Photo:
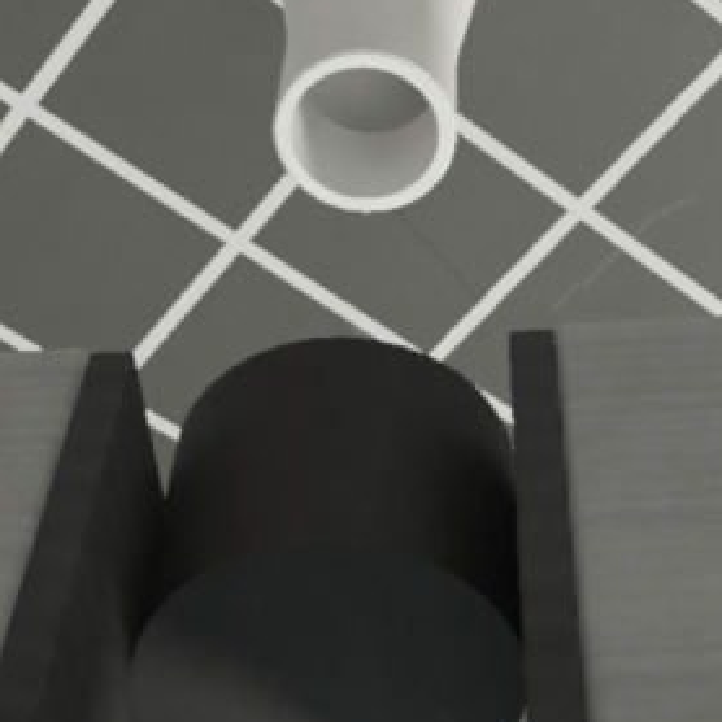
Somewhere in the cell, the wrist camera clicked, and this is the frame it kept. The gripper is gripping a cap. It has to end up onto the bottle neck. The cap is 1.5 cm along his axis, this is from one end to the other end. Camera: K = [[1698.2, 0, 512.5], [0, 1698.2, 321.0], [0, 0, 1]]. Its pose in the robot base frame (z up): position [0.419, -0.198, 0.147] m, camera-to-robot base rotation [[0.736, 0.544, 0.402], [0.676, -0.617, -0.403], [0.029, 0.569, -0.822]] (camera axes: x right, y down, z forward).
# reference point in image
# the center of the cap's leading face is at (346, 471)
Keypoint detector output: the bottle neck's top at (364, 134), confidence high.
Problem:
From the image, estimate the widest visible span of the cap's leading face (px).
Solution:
340 px
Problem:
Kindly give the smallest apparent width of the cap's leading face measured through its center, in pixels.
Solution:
261 px
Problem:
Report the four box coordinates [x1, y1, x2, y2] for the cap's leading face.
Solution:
[175, 333, 514, 595]
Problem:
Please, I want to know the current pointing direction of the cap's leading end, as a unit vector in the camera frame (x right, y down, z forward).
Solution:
[-0.04, -0.57, 0.82]
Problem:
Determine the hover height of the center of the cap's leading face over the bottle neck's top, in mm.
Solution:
32.9 mm
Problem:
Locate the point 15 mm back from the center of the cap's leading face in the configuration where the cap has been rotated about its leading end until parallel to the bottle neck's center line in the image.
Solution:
(328, 688)
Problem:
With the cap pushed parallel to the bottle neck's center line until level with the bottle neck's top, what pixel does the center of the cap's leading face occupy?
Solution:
(371, 159)
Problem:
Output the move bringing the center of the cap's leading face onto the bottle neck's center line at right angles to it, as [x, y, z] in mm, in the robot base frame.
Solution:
[-1.6, 1.2, 0.0]
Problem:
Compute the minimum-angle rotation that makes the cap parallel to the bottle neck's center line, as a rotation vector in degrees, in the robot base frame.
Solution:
[0, 0, 0]
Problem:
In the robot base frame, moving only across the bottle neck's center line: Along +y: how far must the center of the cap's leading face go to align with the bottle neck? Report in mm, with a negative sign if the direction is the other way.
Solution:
1.2
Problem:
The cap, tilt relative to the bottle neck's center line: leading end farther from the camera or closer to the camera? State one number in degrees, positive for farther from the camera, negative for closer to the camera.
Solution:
0.1
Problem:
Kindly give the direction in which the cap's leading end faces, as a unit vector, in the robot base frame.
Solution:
[-0.01, -0.01, -1.00]
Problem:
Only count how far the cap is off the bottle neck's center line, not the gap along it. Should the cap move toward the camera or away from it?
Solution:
toward
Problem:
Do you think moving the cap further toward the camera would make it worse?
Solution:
No
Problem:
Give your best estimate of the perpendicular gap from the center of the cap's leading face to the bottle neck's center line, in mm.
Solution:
2.0 mm
